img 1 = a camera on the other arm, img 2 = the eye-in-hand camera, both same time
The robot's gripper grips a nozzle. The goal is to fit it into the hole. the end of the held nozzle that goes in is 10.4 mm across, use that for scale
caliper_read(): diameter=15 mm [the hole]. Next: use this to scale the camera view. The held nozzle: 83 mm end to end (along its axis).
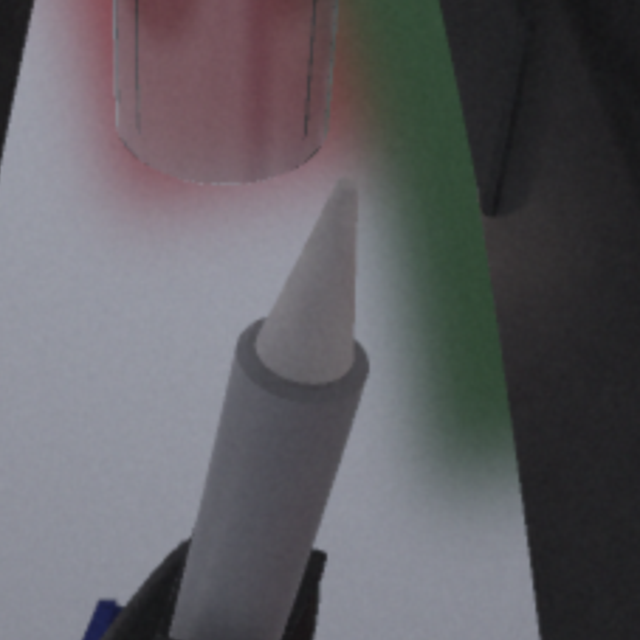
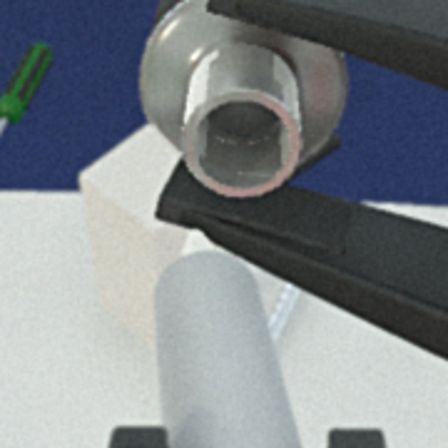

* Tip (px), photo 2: (195, 236)
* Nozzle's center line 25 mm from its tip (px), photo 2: (207, 306)
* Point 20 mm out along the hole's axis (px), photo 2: (240, 200)
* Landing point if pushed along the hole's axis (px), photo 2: (198, 206)
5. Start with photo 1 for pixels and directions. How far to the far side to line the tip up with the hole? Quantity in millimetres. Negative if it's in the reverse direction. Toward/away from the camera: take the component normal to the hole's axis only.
-4.9
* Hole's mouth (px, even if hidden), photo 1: (222, 121)
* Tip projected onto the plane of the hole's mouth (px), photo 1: (356, 98)
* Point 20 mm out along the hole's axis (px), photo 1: (217, 284)
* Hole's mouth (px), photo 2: (241, 144)
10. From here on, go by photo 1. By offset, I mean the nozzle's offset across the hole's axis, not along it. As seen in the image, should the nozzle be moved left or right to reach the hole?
Left
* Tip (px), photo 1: (347, 183)
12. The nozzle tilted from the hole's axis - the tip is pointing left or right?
Right
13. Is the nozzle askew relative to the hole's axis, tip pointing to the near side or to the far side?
Far side
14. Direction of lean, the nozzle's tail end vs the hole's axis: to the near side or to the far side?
Near side
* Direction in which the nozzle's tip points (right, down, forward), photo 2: [-0.11, -0.56, 0.82]
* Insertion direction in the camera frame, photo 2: [0.00, -0.65, 0.76]
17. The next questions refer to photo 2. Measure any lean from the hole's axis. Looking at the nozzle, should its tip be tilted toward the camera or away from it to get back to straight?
toward
